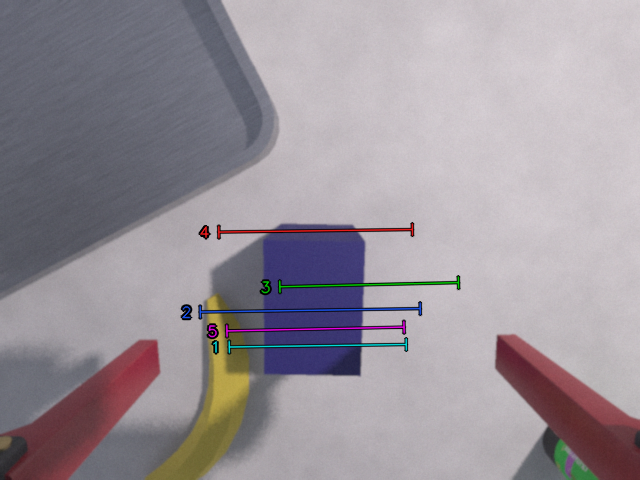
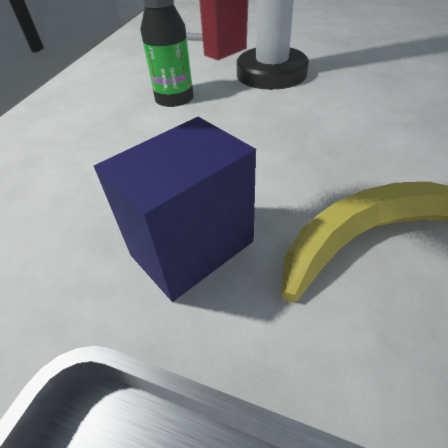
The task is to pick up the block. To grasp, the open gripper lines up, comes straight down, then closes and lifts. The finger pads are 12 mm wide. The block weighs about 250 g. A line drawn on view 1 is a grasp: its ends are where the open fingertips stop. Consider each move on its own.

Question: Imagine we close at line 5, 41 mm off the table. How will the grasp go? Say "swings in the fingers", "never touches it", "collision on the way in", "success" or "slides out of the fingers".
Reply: success

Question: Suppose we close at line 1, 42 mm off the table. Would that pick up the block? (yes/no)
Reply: yes

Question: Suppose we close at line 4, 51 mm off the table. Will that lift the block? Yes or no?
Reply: Yes
